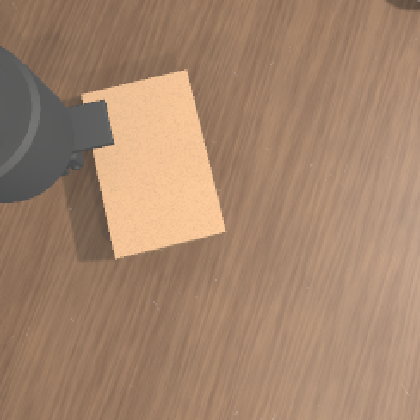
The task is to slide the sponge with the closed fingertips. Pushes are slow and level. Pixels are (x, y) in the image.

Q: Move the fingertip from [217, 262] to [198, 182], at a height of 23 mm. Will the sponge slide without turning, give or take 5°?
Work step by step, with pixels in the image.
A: In the image, it goes mostly up.
The center of mass is at [154, 165].
The push's line passes right of the center of mass.
Pushing up, right of the center of mass, turns it counterclockwise.
Answer: No
